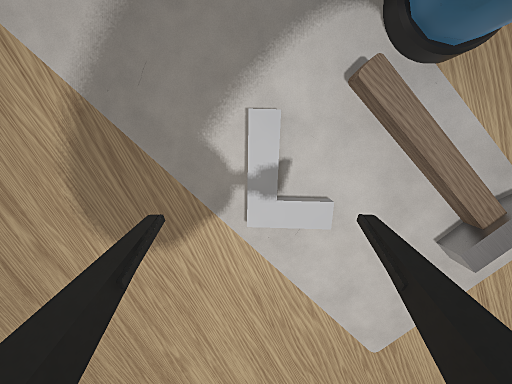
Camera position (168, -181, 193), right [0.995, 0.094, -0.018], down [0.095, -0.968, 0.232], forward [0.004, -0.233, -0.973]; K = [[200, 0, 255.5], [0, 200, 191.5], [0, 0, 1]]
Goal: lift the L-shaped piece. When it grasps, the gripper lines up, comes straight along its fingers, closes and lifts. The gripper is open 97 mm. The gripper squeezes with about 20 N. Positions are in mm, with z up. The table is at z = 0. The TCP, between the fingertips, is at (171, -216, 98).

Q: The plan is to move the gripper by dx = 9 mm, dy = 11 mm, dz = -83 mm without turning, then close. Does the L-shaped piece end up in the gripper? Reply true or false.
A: false

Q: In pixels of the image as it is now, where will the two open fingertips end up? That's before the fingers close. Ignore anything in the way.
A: (216, 173) and (325, 173)

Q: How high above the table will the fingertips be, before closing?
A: 15 mm

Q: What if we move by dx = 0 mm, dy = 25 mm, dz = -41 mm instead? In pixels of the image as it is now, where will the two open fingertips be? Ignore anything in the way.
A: (192, 161) and (335, 160)

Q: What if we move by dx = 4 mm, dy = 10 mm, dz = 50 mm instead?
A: (89, 250) and (481, 251)

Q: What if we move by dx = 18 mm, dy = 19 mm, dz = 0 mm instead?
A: (201, 183) and (402, 183)

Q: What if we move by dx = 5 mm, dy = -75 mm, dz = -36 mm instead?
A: (193, 292) and (320, 293)

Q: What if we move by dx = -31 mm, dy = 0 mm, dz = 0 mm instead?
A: (103, 210) and (295, 210)

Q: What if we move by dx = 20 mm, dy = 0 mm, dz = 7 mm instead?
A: (198, 226) and (406, 226)

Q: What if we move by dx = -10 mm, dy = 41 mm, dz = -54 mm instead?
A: (184, 136) and (319, 135)

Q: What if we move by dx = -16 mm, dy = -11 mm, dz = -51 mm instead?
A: (174, 205) and (300, 204)
